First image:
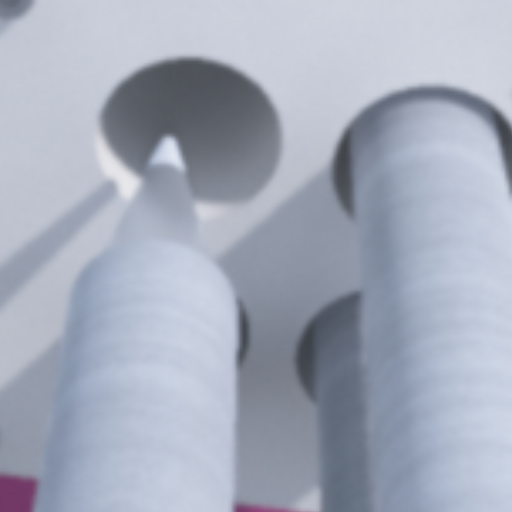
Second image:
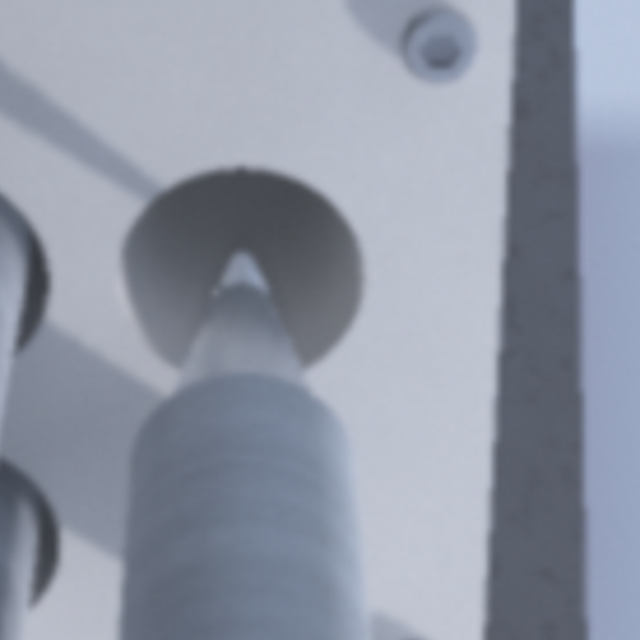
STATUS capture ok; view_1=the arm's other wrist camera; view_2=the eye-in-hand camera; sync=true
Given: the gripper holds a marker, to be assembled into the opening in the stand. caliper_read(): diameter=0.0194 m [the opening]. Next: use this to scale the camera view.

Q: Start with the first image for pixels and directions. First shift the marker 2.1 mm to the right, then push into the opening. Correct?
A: Yes. It's already straight, so go ahead.
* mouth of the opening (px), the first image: (188, 140)
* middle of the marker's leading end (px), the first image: (167, 144)
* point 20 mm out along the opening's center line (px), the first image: (181, 242)
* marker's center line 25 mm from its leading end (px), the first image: (155, 274)
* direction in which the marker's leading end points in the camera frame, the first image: [0.10, -0.54, 0.84]
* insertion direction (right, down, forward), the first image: [0.10, -0.54, 0.83]
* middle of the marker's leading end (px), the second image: (241, 262)
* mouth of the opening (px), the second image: (241, 278)
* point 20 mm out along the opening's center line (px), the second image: (240, 405)
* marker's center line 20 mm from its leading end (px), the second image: (242, 388)
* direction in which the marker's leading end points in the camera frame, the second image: [-0.01, -0.46, 0.89]
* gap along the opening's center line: 1.3 mm
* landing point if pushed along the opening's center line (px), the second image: (241, 254)
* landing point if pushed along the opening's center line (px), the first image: (168, 138)
